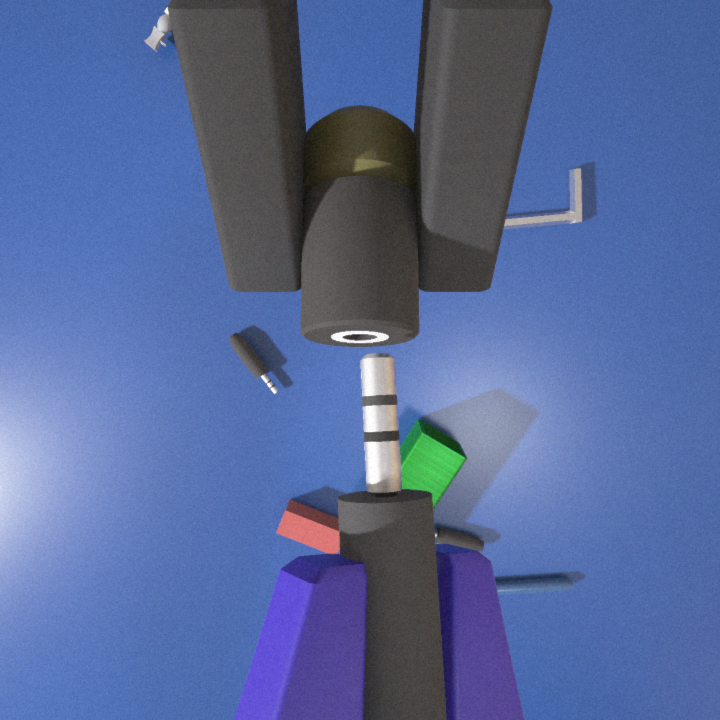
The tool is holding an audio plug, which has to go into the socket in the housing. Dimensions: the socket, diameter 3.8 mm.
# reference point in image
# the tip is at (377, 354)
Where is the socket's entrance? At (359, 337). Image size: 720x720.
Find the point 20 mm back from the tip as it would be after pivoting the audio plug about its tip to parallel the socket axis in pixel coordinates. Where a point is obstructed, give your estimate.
(378, 560)
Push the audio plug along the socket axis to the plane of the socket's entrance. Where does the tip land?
(377, 332)
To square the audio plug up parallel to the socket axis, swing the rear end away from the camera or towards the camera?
Towards
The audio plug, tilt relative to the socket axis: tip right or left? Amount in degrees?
3° left
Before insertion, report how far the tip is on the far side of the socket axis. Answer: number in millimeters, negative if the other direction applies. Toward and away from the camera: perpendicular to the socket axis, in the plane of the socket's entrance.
-2.3
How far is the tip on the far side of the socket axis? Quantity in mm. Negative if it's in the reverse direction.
-2.3
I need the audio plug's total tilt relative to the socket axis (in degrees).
3
